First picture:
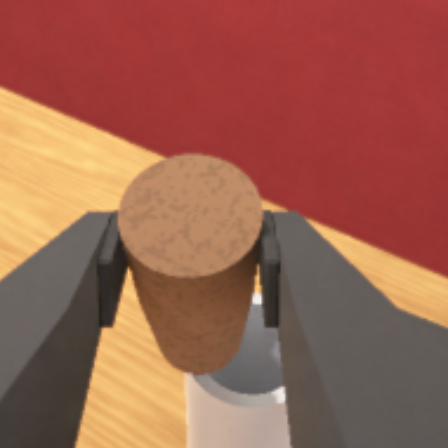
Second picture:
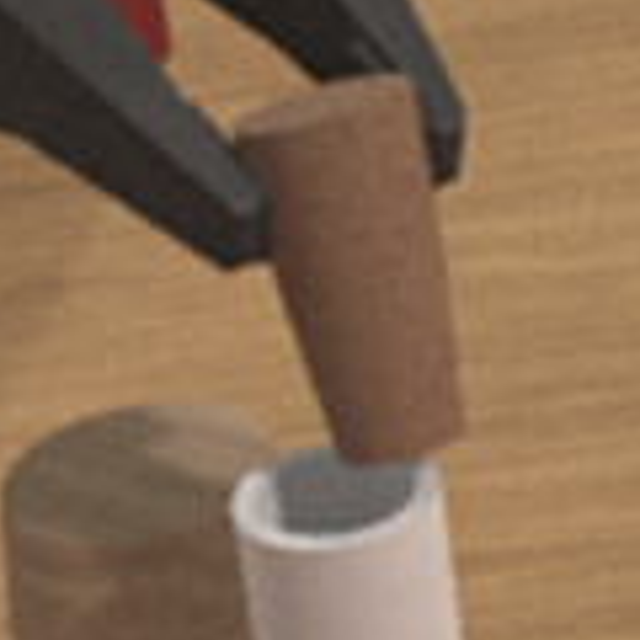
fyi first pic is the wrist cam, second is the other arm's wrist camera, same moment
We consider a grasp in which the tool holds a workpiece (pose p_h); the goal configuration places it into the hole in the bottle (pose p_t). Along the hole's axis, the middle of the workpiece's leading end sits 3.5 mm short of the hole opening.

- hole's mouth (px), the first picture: (251, 346)
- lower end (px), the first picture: (199, 332)
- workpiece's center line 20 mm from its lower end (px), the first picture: (195, 285)
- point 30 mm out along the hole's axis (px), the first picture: (255, 244)
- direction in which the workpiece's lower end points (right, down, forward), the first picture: [0.01, 0.67, 0.74]
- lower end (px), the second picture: (401, 441)
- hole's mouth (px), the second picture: (335, 492)
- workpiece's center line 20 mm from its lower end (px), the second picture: (366, 296)
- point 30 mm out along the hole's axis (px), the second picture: (303, 284)
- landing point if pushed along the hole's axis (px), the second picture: (404, 464)
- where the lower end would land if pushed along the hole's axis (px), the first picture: (199, 343)
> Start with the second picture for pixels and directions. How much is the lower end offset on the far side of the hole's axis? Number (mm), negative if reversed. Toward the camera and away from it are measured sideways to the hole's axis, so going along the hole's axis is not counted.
4.5
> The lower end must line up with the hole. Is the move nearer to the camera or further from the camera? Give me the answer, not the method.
nearer
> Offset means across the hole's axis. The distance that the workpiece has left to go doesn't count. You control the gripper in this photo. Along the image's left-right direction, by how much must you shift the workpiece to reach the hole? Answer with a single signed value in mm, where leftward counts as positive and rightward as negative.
+9.7 mm
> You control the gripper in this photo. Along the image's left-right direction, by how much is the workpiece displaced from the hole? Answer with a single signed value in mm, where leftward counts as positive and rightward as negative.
-9.7 mm
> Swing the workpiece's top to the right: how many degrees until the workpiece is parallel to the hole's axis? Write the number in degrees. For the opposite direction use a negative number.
5
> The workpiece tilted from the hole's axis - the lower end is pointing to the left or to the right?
right
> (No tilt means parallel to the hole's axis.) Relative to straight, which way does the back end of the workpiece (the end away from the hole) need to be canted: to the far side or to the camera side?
Camera side
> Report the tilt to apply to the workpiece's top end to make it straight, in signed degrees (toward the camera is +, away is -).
+12°
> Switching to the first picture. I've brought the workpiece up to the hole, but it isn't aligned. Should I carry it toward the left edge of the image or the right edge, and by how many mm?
The right edge, 10.7 mm
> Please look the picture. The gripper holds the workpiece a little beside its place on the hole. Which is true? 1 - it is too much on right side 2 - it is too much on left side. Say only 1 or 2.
2
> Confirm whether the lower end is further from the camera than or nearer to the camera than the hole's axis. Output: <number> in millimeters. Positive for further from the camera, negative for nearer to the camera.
0.5
